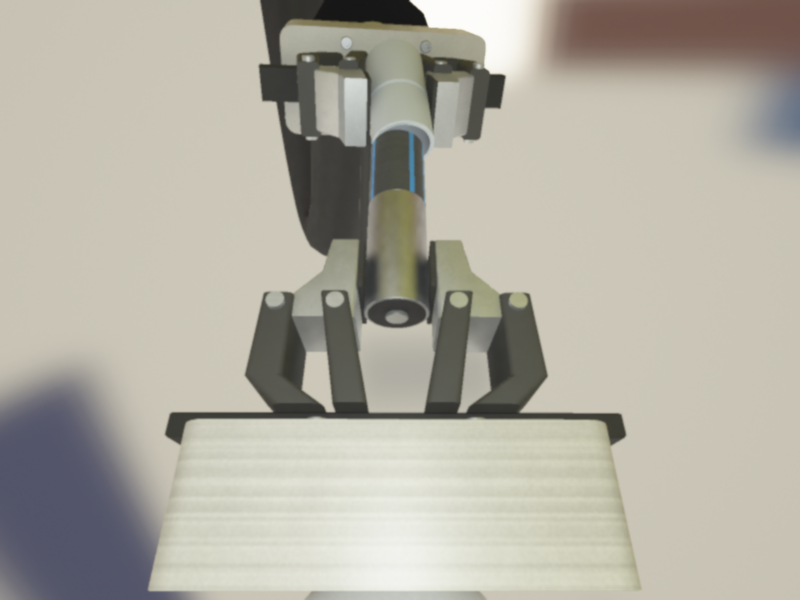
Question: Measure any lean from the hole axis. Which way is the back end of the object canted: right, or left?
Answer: It's canted left.
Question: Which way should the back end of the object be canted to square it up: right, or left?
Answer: It should be canted right.
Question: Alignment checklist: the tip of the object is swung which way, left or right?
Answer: right
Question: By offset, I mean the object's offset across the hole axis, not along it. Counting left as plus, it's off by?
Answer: 2.1 mm
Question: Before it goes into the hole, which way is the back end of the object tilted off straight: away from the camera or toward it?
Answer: The back end is tilted 5° toward the camera.
